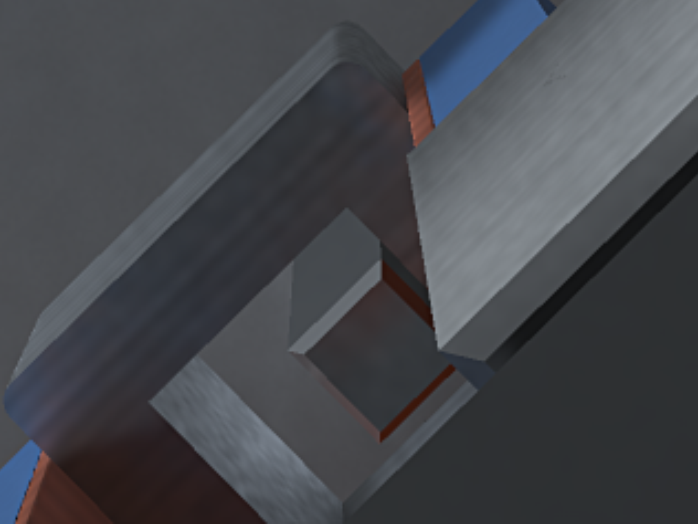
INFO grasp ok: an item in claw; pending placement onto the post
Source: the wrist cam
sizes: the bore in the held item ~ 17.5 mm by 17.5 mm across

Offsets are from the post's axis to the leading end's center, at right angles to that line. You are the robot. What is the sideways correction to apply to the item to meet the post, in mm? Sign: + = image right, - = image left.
+3 mm
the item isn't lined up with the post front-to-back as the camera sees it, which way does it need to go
back, away from the camera
